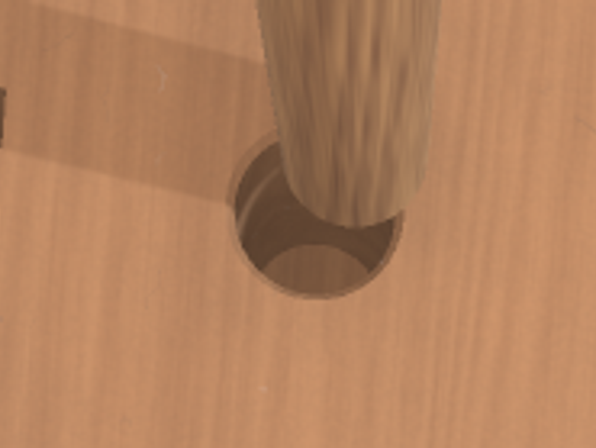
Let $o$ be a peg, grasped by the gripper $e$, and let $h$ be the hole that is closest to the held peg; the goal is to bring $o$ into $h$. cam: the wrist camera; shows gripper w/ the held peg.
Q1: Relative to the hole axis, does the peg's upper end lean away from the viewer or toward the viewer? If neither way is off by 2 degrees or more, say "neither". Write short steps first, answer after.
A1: If it were straight, the peg would be seen about 24° from end-on
It's seen about 23° from end-on
Its upper end leans 24 - 23 = 1° toward the viewer, so its tip points away from the viewer
So: neither
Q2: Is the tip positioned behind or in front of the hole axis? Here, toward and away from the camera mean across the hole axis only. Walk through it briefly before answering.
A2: Tip at (354, 153), hole at (314, 210)
Gap along the axis ≈ 2.3 mm
Pushed straight in, it lands at (354, 161)
Its miss has a component of 50.6 px away from the viewer
Scale that way ≈ 8.9 px/mm
Offset = 50.6 / 8.9 = 5.7 mm
So: Behind
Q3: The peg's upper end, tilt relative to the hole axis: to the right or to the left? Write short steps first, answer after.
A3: Tip at (354, 153)
30 mm back along its center line: (349, 10)
If it were straight, that would be at (363, 6)
The difference has a component of 13.9 px to the left
At about 11.19 px/mm, that's 13.9 / 11.19 = 1.2 mm
Its upper end leans asin(1.2 / 30) = 2° that way, so its tip points to the right
So: Left
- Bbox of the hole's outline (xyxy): [233, 129, 395, 291]
